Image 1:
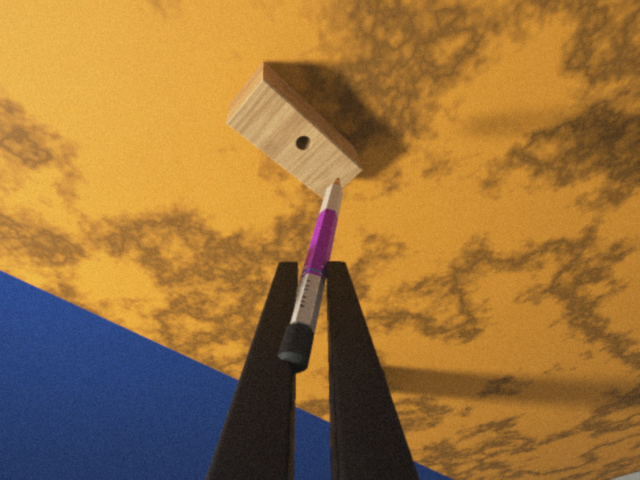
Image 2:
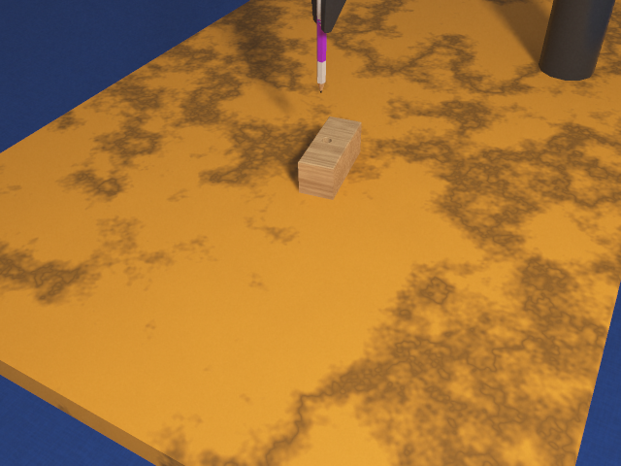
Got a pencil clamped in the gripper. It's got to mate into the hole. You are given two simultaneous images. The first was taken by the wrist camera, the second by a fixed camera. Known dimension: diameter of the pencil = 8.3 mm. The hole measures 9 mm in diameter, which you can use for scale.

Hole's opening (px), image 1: (303, 143)
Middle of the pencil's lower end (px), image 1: (338, 178)
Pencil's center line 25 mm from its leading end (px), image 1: (332, 201)
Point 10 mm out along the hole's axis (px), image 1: (305, 150)
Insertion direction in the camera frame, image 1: [-0.11, -0.64, 0.76]
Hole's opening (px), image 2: (326, 140)
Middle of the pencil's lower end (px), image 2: (321, 93)
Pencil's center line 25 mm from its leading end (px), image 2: (321, 71)
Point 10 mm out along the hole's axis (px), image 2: (326, 130)
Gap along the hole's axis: 40.7 mm
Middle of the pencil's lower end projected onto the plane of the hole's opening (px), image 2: (321, 132)
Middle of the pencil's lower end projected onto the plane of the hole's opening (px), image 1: (327, 143)
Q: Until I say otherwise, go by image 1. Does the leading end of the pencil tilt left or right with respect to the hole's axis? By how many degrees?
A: 13° right
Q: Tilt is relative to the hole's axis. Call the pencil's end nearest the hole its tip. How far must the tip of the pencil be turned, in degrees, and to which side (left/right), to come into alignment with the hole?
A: 13 degrees, left
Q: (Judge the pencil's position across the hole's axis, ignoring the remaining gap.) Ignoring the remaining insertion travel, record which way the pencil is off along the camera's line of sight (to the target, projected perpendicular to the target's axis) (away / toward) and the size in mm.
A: Away, 4.2 mm
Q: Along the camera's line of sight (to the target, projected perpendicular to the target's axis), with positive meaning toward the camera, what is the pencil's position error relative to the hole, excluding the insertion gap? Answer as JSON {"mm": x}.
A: {"mm": -4.2}
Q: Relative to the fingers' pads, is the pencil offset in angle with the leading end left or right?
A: Right
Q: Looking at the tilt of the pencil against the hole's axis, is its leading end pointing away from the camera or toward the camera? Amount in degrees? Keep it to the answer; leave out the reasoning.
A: 9° away
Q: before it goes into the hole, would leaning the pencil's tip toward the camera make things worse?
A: no
